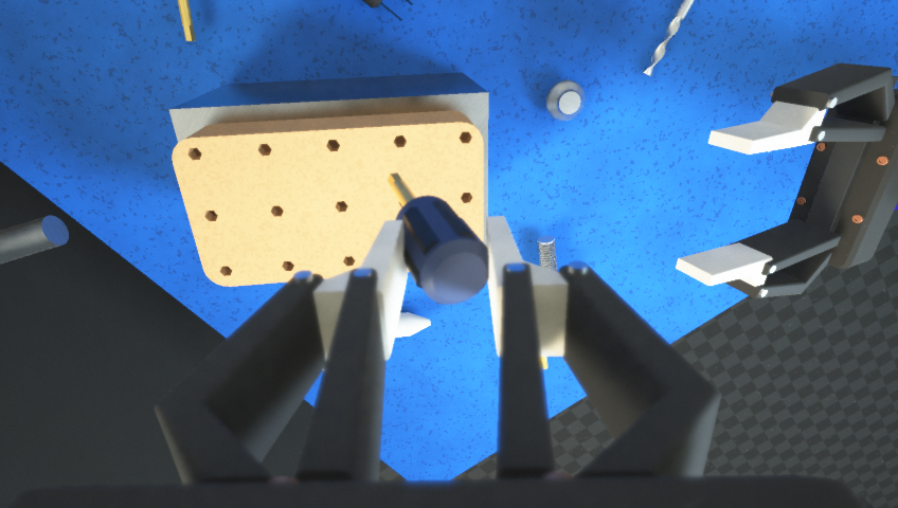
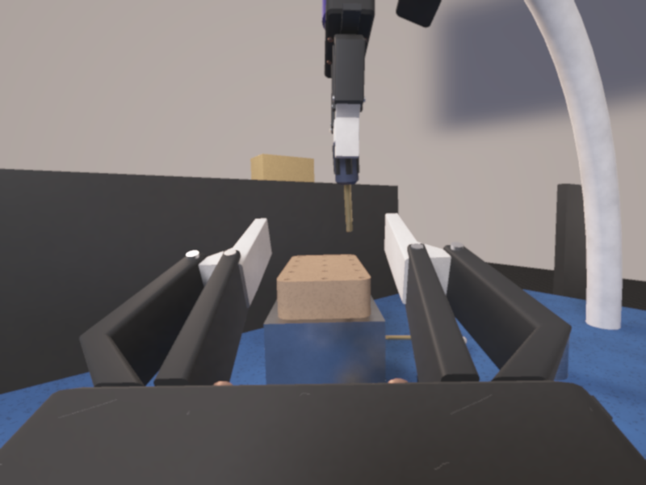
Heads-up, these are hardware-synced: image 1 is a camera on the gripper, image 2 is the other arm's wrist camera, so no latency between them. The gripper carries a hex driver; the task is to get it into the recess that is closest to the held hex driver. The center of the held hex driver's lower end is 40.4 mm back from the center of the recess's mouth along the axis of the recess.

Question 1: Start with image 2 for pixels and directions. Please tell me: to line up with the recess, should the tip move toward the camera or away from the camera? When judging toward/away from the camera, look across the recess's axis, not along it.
Toward
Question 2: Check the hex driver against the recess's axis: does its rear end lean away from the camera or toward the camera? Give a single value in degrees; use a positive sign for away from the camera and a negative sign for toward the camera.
-12
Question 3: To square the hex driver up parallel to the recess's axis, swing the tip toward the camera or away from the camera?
Toward
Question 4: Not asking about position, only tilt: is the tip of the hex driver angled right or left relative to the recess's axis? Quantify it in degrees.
Right, 2°
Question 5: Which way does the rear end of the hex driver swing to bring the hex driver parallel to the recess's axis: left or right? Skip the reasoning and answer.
Right
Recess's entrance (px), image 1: (400, 141)
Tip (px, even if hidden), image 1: (394, 179)
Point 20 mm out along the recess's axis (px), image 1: (401, 151)
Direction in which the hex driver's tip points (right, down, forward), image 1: [-0.31, -0.45, 0.84]
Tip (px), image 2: (349, 231)
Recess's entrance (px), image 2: (357, 270)
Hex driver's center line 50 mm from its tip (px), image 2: (347, 182)
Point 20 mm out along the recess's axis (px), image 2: (357, 251)
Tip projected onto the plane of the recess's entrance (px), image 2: (350, 269)
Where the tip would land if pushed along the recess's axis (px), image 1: (393, 156)
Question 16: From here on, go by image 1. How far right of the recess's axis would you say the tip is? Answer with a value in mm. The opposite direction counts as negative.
-4.0
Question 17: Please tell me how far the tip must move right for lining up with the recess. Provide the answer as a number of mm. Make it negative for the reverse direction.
4.0
